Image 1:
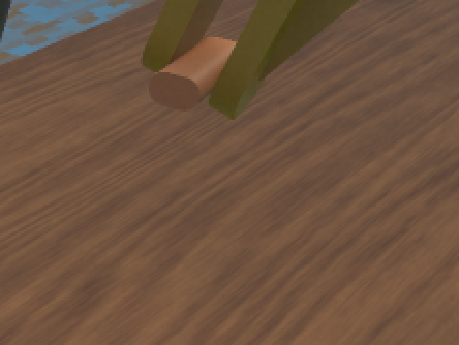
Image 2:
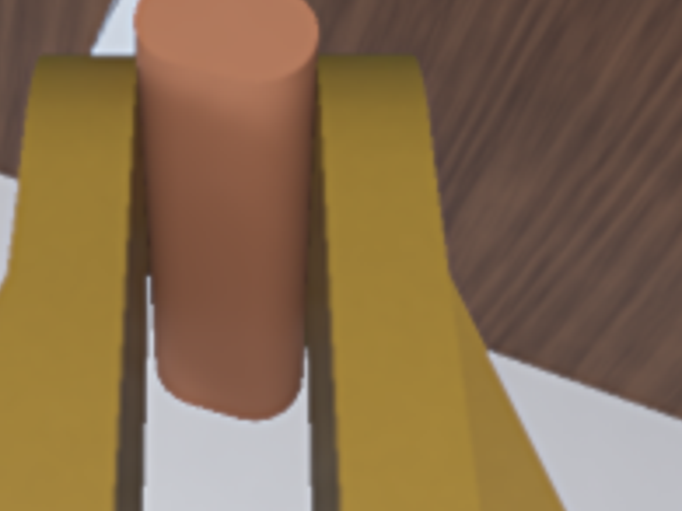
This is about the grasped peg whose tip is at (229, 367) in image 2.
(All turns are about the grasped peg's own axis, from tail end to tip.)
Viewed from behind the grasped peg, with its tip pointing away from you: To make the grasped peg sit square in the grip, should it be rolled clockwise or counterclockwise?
Counterclockwise
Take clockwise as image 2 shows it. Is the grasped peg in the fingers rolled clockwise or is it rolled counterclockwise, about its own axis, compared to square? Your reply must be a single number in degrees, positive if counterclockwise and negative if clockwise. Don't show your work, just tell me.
-17
